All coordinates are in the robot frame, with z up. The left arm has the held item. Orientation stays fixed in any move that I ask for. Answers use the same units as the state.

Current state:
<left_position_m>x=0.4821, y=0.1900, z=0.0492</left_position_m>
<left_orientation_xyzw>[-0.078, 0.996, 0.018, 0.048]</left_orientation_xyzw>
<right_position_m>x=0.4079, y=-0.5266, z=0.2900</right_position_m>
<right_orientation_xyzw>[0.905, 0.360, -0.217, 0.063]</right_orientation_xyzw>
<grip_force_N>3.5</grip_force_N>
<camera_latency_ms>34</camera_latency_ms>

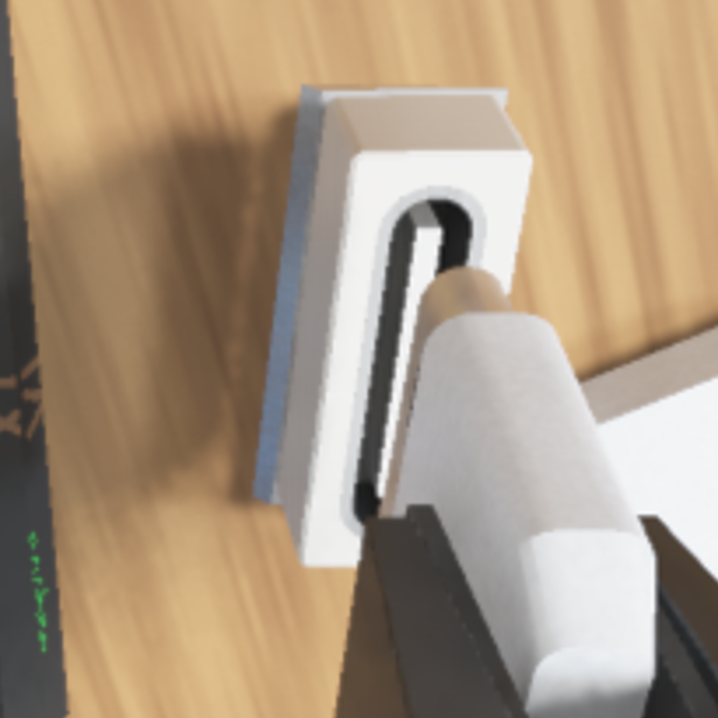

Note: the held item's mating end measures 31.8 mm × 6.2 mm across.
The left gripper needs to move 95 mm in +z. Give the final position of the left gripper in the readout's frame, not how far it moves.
x=0.4821, y=0.1900, z=0.1442
